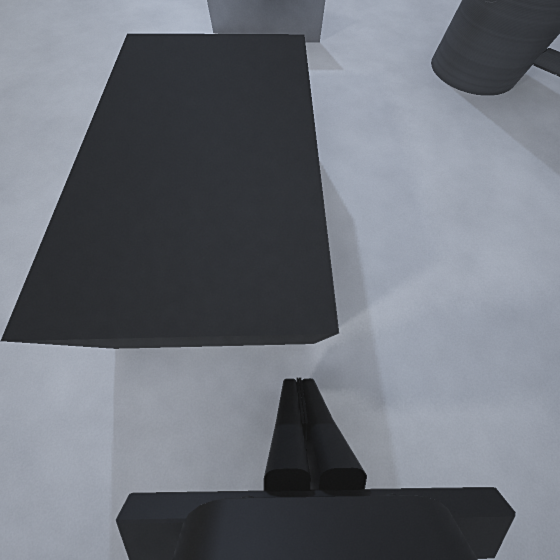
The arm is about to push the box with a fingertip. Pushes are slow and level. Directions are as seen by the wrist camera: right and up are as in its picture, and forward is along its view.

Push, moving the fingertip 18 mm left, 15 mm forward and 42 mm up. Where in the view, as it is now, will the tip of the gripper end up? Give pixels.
[262, 298]

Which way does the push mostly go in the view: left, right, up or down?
up

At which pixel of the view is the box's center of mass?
[216, 181]

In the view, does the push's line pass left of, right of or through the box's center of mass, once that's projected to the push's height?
Through it

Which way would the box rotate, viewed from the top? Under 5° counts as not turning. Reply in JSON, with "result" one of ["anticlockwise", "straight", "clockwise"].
{"result": "straight"}
